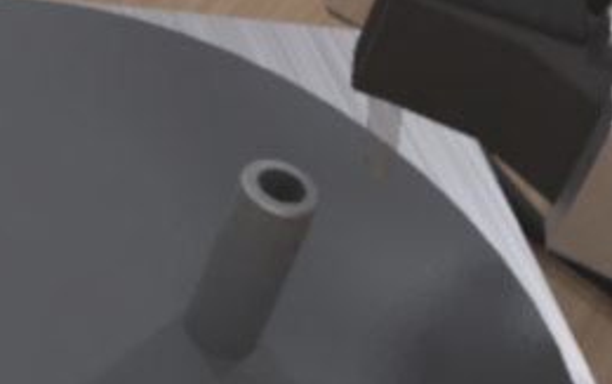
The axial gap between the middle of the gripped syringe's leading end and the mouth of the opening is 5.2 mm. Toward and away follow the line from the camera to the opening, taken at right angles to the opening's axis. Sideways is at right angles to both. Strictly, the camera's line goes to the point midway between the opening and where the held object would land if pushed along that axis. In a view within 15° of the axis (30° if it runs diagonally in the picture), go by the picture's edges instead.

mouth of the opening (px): (281, 186)
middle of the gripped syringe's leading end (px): (379, 173)
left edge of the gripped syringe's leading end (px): (364, 170)
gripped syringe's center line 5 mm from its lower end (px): (382, 134)
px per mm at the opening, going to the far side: 5.1
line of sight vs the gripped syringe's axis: 66.7 degrees
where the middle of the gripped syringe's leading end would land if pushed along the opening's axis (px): (365, 203)
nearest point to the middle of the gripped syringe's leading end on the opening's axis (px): (294, 155)
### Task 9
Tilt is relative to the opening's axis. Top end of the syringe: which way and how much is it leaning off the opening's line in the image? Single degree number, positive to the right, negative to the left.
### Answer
-16.1°
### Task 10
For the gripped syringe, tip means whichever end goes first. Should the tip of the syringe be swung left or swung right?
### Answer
It should be swung left.
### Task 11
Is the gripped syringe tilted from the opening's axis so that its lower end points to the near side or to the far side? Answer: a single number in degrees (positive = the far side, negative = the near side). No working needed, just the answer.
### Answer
-13.6
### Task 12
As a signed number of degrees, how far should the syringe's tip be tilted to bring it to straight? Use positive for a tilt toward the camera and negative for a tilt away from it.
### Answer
-13.6°
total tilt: 21.0 degrees
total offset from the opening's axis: 1.0 cm
